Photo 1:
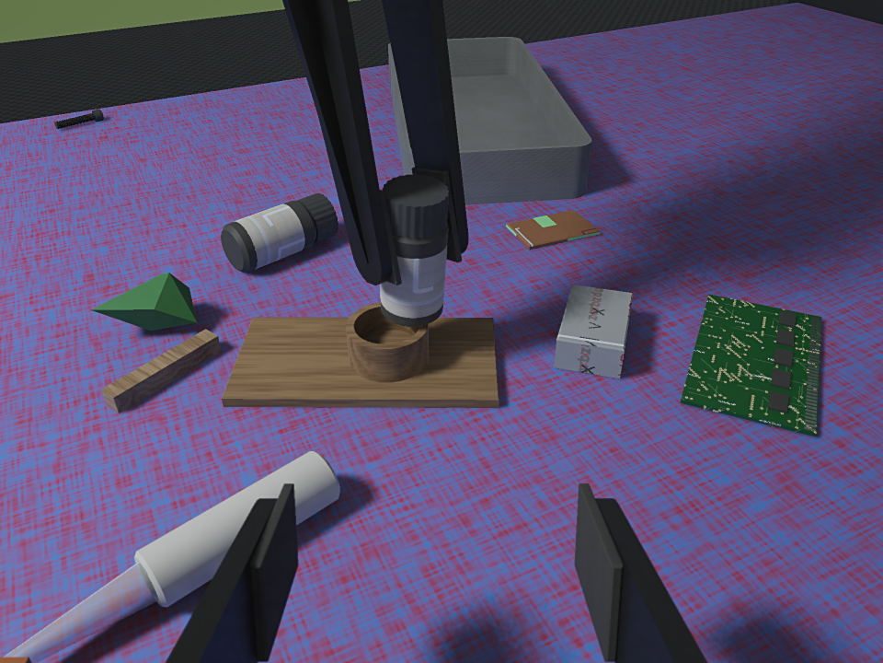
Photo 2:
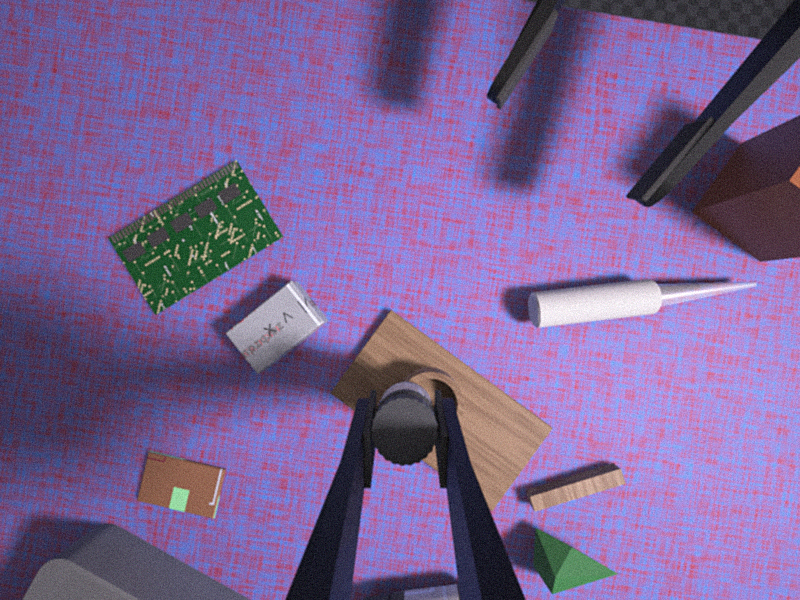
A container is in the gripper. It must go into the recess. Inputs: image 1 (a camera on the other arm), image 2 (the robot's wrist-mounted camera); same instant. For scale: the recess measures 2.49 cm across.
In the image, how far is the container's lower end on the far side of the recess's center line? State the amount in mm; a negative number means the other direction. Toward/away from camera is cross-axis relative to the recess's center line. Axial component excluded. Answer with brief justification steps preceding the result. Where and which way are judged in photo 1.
Photo 1: leading end at [411, 310], recess at [387, 324]
Photo 2: leading end at [406, 407], recess at [430, 405]
Let g be the gap along the axis, d the offset away from photo 1's camera, and s the offset to the right in photo 1
s ≈ 9.5 mm
In photo 1 it looks 4.5 mm out along the axis: 0.82 g + 0.57 d - 0.01 s = 4.5
In photo 2 it looks -11.2 mm across the axis (right is positive): -0.71 d - 0.71 s = -11.2
Solving: g = 1.2 mm, d = 6.3 mm
Answer: 6.3
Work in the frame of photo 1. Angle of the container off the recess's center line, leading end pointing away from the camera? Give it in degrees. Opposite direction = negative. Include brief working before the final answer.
Leading end at [411, 310]
50 mm back along its center line: [415, 194]
If it were straight, that would be at [407, 189]
The difference has a component of 4.3 px toward the camera
At about 1.28 px/mm, that's 4.3 / 1.28 = 3.4 mm
Its back end leans asin(3.4 / 50) = 4° that way, so its leading end points away from the camera
Answer: 4
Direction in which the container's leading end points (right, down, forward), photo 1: [-0.05, 0.77, 0.63]
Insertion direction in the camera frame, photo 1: [0.01, 0.81, 0.58]
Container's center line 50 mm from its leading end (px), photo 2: [404, 430]
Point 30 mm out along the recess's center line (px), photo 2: [435, 424]
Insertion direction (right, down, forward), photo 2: [0.00, 0.00, 1.00]
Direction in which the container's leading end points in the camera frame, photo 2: [0.01, 0.08, 1.00]
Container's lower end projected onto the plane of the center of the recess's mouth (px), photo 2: [406, 406]
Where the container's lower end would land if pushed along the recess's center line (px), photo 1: [411, 313]
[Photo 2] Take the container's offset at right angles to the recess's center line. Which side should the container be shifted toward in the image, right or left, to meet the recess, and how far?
Right, 11.4 mm
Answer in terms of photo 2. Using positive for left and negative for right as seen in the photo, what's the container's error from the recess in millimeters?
+11.4 mm
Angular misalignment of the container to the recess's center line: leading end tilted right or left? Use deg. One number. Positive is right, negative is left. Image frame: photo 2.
1
